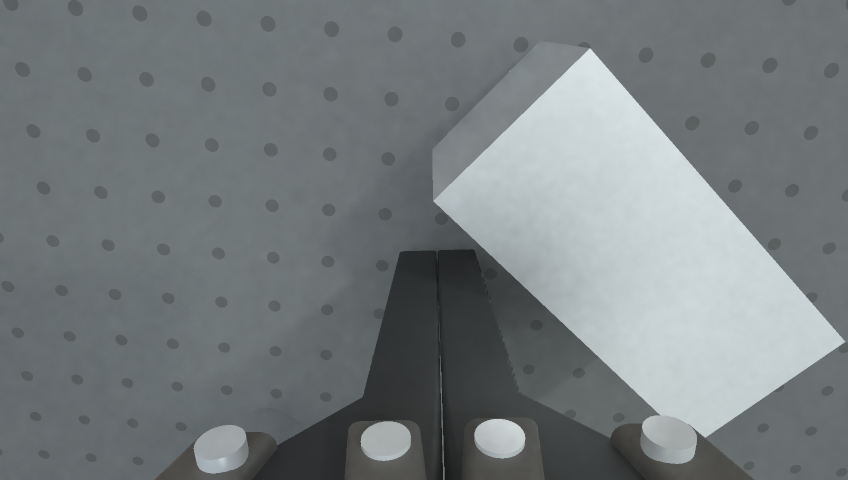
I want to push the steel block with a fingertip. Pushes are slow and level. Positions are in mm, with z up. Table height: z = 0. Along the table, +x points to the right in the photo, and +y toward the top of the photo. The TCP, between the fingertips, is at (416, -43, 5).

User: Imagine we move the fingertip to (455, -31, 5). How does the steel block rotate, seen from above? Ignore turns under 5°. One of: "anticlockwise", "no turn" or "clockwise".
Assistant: anticlockwise

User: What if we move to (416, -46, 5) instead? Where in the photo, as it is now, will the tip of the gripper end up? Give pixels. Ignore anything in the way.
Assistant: (438, 319)
